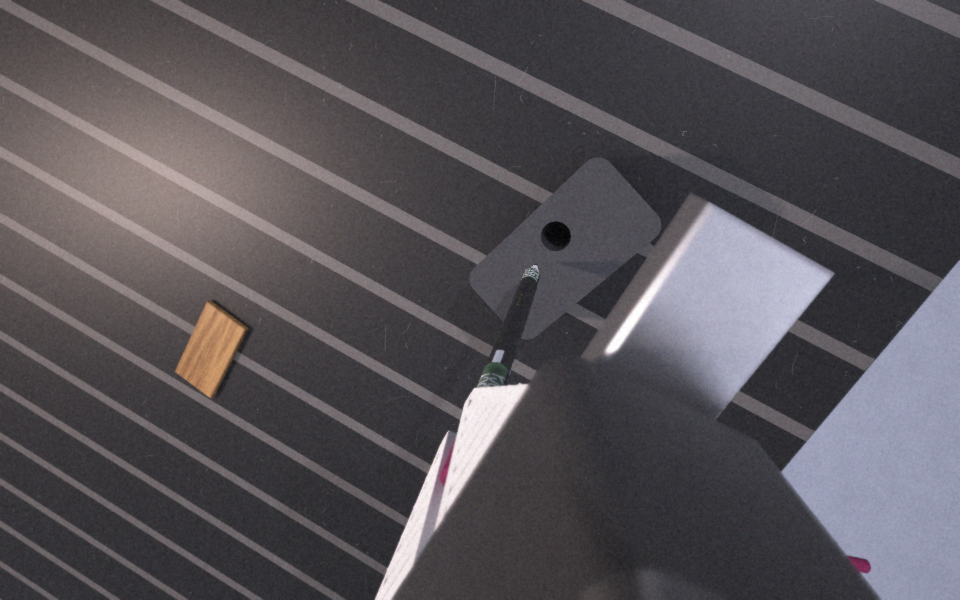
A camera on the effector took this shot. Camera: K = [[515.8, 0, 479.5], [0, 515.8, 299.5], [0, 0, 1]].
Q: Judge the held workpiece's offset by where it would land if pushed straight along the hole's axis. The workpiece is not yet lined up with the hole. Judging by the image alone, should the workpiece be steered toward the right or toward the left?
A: Toward the right
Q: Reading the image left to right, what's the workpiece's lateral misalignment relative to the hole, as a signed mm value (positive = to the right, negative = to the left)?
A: -7.5 mm
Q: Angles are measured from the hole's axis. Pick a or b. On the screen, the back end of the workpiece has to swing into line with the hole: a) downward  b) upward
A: b
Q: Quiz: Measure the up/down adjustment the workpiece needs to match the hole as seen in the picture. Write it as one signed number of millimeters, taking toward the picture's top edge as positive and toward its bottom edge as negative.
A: +11.6 mm
